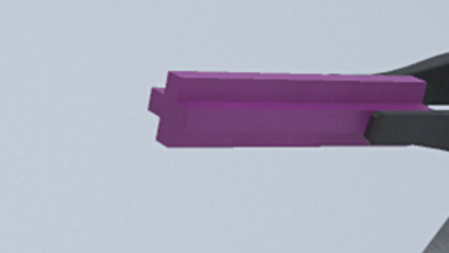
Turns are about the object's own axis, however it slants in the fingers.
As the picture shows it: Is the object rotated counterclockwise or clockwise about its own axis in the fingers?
counterclockwise
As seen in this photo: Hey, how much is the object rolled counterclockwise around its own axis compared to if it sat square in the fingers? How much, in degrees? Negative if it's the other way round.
10
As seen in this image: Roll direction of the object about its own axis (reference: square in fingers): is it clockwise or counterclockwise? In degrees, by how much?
counterclockwise, 10 degrees
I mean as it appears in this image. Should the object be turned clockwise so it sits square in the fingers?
yes
